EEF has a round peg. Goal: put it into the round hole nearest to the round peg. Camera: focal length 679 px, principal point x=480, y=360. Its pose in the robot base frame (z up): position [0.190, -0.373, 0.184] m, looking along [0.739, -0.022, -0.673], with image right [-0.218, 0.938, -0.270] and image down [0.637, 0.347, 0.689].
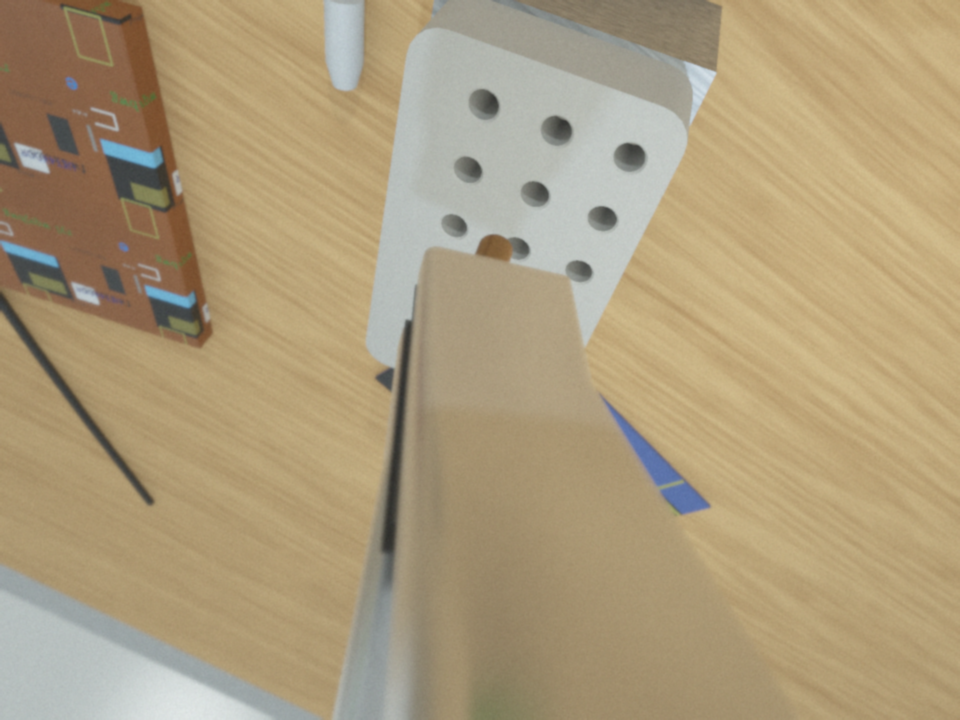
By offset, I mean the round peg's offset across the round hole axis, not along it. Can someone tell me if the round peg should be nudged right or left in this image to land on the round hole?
It should be nudged right.
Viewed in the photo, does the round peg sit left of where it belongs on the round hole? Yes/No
Yes
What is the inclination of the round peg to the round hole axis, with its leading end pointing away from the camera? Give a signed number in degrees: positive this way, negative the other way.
6.2
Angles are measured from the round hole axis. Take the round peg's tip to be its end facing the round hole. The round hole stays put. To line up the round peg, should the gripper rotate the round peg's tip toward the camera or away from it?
Rotate the tip 6.2° toward the camera.
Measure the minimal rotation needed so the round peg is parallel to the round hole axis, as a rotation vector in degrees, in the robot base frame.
[3, 6, 0]
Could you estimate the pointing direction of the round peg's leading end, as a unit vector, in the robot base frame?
[0.10, -0.06, -0.99]
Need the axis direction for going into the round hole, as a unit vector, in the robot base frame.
[0.00, 0.00, -1.00]
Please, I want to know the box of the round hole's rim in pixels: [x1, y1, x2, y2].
[540, 116, 571, 147]
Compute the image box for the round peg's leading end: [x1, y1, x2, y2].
[478, 233, 512, 264]
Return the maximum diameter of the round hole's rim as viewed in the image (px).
32 px
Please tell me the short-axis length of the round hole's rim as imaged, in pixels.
30 px
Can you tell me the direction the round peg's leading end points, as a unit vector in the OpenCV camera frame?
[0.19, -0.64, 0.75]
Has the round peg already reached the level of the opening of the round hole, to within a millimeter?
no
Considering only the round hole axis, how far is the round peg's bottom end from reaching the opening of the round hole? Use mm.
41 mm
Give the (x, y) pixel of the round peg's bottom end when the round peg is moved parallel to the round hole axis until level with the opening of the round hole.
x=548, y=128
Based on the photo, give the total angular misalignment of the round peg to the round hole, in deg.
6.7 deg
